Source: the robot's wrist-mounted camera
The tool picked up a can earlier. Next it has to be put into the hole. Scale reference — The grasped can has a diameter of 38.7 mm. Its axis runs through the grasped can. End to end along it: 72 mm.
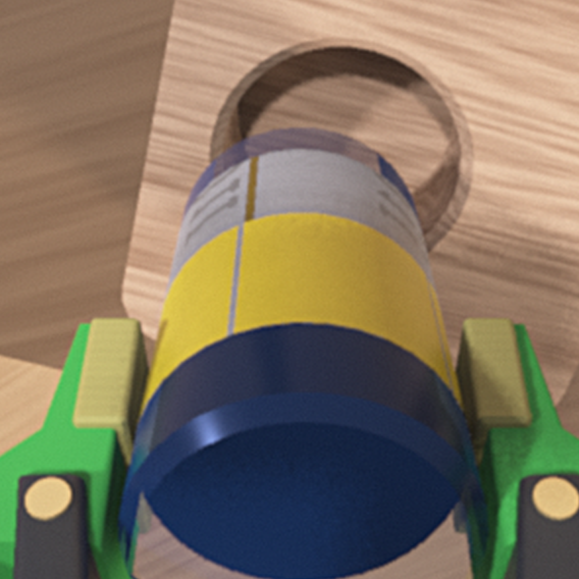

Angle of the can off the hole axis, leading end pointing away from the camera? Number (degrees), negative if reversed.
1
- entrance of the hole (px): [340, 167]
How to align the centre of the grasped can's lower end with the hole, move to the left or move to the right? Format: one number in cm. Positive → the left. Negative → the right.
-0.54
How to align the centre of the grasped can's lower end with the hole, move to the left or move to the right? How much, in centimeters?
right, 0.54 cm
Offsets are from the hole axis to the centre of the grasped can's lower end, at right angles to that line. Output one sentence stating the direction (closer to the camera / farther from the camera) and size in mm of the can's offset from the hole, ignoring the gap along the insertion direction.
The can is 8.5 mm farther from the camera.
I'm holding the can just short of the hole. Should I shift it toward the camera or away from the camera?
I should shift it toward the camera.
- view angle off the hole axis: 24°
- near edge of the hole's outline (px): [355, 51]
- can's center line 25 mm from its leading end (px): [301, 314]
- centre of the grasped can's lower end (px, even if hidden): [300, 233]
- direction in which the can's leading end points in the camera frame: [-0.01, -0.50, 0.86]
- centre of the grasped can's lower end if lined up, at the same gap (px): [338, 190]
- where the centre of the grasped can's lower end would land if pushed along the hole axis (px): [303, 209]
